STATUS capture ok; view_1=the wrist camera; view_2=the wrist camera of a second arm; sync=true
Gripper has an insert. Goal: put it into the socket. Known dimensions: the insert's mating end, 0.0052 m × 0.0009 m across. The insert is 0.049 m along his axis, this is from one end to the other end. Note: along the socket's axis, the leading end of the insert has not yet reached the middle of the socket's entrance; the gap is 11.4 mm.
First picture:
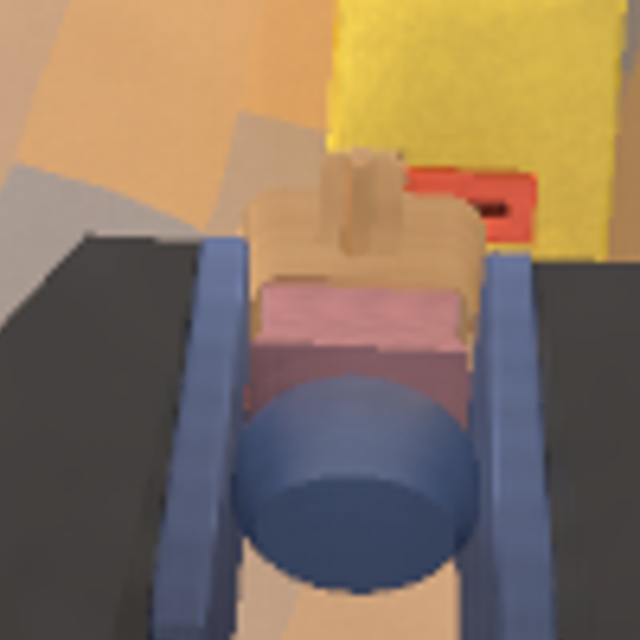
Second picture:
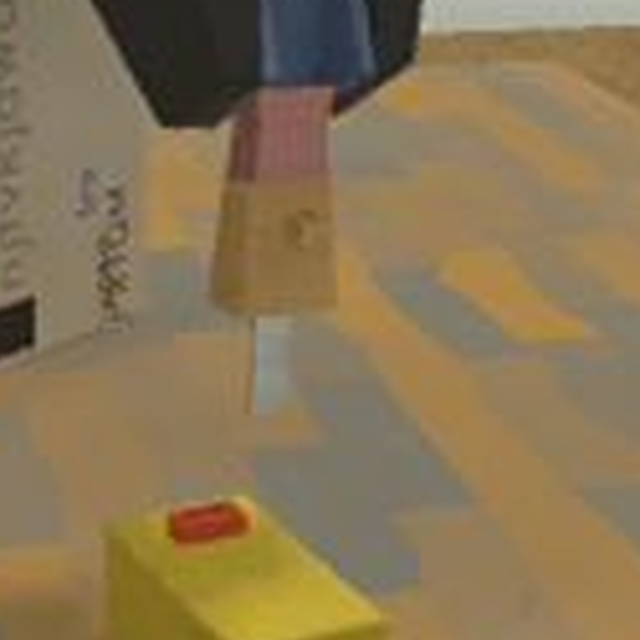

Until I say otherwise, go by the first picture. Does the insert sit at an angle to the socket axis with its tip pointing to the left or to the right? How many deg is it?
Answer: 2° right
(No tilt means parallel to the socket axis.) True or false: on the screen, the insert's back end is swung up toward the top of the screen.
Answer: False
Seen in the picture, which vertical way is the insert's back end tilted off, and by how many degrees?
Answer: Down, 4°
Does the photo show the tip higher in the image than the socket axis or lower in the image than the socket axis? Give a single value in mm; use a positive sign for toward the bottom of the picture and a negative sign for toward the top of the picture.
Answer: -1
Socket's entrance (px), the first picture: [470, 208]
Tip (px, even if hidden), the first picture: [361, 229]
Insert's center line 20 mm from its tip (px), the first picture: [359, 317]
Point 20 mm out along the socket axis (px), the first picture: [501, 262]
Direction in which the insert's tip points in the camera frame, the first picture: [0.03, -0.21, 0.98]
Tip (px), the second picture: [268, 413]
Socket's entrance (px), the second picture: [207, 511]
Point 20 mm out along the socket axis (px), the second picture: [210, 354]
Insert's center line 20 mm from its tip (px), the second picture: [274, 244]
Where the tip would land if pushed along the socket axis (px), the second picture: [264, 500]
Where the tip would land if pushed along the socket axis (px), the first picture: [355, 201]
